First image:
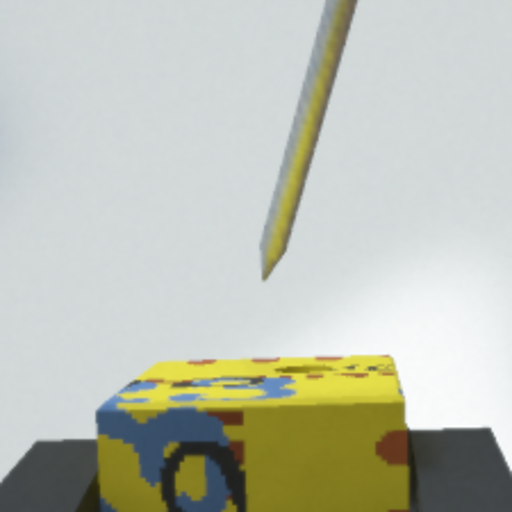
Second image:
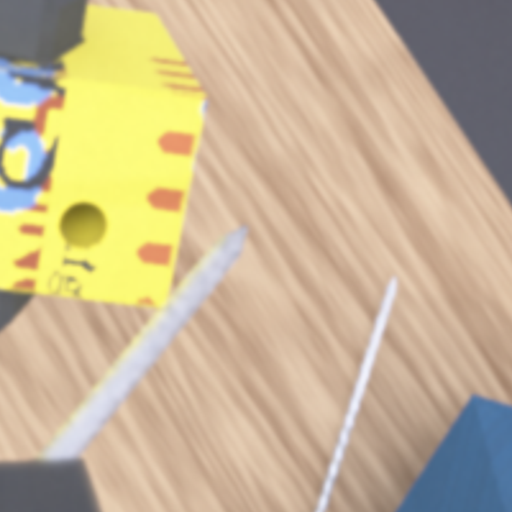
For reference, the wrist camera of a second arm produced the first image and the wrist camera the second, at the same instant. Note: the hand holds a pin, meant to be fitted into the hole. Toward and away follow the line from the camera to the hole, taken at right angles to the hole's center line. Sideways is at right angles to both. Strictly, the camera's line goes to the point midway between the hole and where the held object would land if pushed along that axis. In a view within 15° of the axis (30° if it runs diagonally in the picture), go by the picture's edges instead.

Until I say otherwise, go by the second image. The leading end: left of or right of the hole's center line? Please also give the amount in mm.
right, 16 mm
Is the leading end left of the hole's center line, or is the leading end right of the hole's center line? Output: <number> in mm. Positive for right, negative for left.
16
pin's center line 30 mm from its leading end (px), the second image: x=112, y=390
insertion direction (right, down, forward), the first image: [0.03, 0.99, 0.12]
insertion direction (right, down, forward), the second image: [-0.01, -0.43, 0.90]
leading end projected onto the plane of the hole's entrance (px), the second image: x=233, y=204
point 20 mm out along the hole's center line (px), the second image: x=98, y=293
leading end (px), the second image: x=245, y=227
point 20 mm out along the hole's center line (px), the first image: x=295, y=144
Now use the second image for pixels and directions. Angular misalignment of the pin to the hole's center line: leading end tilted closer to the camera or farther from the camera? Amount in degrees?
closer, 1°
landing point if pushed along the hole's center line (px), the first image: x=266, y=352
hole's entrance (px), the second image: x=83, y=225
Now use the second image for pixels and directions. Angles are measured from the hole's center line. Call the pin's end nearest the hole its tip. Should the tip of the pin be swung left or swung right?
It should be swung left.
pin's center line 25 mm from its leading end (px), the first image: x=326, y=55
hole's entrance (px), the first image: x=303, y=369
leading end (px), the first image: x=263, y=280
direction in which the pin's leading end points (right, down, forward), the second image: [0.51, -0.56, 0.65]
